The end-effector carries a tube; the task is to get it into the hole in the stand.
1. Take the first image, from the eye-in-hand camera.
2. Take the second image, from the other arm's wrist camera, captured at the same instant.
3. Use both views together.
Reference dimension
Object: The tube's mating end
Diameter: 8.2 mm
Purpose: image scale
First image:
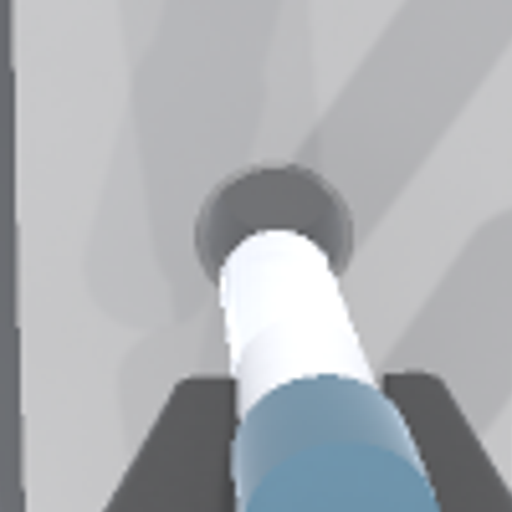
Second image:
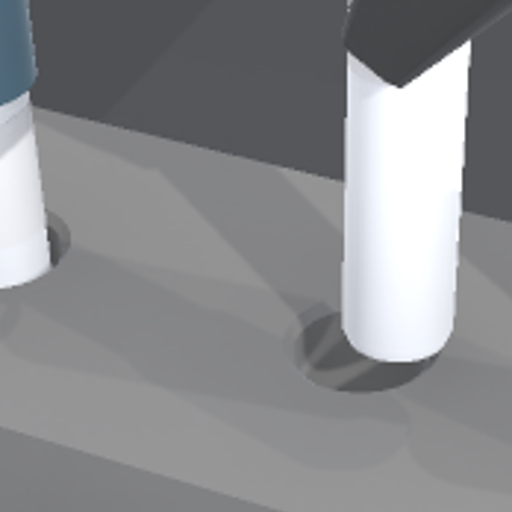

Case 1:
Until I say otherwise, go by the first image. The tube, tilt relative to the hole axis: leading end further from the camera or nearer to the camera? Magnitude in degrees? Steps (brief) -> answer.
If it were straight, the tube would be seen about 17° from end-on
It's seen about 17° from end-on
Its back end leans 17 - 17 = 0°
So: 0°
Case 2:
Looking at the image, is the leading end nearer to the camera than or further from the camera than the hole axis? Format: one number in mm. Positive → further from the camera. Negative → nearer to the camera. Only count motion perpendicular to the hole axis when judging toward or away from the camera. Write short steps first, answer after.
The first image: leading end at (275,278), hole at (274,237)
The second image: leading end at (397,334), hole at (361,342)
Let g be the gap along the axis, d the offset away from the first image's camera, and s the offset to the right in the first image
s ≈ 0.3 mm
In the first image it looks 3.2 mm out along the axis: 0.27 g + 0.96 d = 3.2
In the second image it looks 0.5 mm out along the axis: 0.79 g - 0.29 d + 0.54 s = 0.5
Solving: g = 1.5 mm, d = 2.9 mm
So: 2.9
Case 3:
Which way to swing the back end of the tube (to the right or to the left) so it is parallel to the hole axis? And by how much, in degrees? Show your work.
Leading end at (275,278)
30 mm back along its center line: (313,425)
If it were straight, that would be at (267,428)
The difference has a component of 45.9 px to the right
At about 17.41 px/mm, that's 45.9 / 17.41 = 2.6 mm
Its back end leans asin(2.6 / 30) = 5° that way, so its leading end points to the left
So: left, 5°
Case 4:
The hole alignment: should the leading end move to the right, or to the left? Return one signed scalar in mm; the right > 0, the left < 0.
-0.3
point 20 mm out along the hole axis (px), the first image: (269,321)
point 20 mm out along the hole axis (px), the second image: (359,109)
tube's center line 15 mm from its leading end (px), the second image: (404,151)
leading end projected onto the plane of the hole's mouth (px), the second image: (397,351)
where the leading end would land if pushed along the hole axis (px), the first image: (275,273)
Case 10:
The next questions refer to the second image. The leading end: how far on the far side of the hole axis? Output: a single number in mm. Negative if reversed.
-1.1
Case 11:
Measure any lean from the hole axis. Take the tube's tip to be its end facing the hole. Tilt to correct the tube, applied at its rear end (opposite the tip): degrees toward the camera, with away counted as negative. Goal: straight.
5°
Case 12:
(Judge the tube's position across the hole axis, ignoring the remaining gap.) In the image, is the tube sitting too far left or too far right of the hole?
Right
